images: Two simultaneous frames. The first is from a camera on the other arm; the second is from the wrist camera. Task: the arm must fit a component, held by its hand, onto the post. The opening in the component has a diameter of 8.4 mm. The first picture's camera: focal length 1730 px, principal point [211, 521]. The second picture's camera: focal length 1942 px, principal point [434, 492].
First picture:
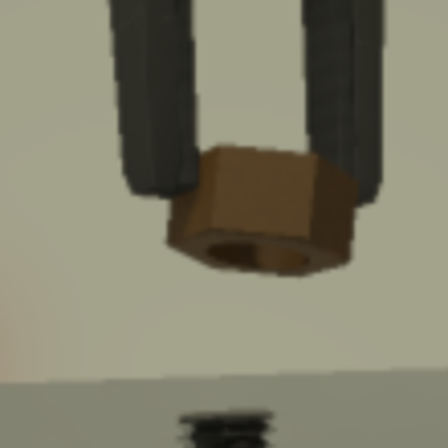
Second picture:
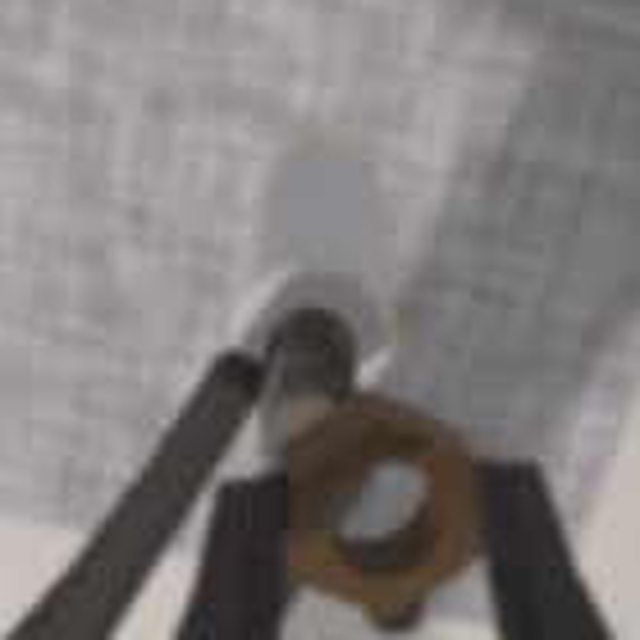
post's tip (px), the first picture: [225, 413]
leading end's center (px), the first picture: [257, 256]
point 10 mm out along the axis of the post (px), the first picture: [221, 283]
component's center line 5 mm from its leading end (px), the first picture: [264, 194]
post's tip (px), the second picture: [308, 443]
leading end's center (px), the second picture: [368, 484]
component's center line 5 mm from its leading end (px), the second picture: [381, 511]
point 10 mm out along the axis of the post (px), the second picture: [307, 494]
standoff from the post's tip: 12.5 mm
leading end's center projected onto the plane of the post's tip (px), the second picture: [365, 419]
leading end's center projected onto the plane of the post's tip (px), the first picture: [263, 414]
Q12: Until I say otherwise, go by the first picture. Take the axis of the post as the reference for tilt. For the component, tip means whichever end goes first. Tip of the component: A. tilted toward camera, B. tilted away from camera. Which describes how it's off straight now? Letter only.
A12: A
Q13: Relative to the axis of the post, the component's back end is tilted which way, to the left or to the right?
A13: right
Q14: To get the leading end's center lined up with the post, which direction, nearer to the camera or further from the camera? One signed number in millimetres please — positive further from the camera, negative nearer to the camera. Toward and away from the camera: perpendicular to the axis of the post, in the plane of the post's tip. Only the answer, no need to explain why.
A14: -3.7
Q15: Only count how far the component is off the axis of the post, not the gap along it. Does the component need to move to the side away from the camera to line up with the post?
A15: No
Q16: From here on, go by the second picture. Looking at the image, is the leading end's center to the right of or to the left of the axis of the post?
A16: right
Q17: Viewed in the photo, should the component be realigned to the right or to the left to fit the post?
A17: Left
